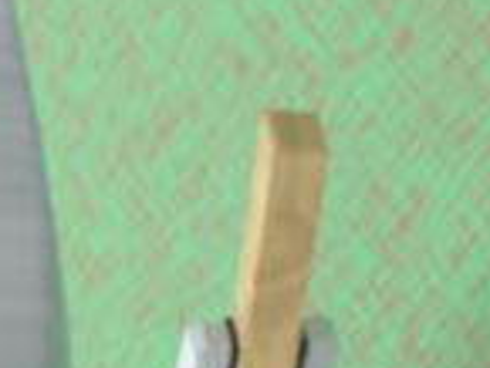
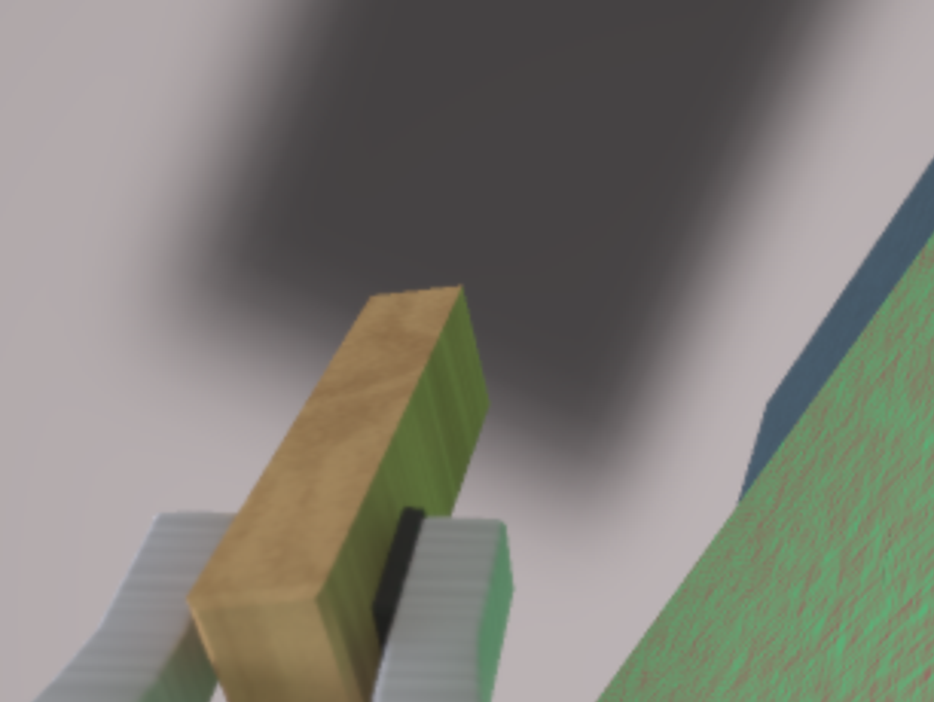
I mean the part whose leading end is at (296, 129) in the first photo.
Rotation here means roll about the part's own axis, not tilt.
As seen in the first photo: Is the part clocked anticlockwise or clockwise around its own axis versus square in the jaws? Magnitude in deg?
8° clockwise
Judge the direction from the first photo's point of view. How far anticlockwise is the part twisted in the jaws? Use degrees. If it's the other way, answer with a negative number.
-8
